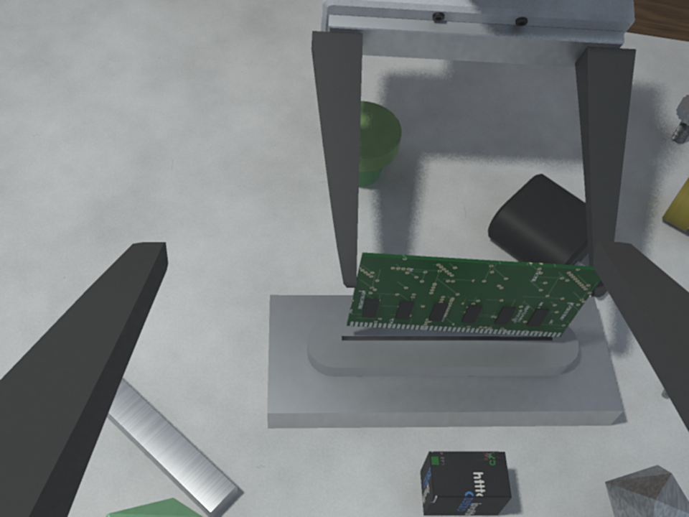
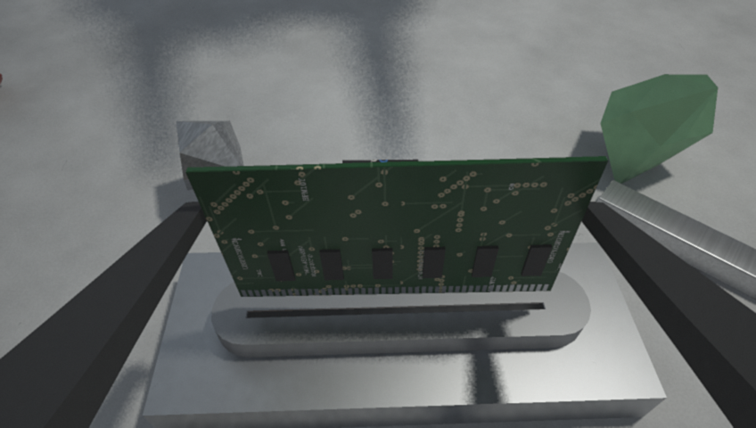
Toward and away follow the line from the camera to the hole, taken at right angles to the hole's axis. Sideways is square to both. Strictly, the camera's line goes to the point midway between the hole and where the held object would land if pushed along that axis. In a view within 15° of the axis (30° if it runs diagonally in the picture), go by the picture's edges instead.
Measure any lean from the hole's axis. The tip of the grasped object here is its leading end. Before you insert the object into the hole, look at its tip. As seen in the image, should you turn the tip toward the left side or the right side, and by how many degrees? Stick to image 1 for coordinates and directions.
The right side, 2 degrees
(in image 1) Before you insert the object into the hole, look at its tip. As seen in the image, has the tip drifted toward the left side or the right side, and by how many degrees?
The left side, 2 degrees
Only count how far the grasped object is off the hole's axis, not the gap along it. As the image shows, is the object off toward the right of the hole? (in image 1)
Yes
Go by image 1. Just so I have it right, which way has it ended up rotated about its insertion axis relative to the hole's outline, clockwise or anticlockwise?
Clockwise
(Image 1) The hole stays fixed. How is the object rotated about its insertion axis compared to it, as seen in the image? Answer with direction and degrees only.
clockwise 2 degrees
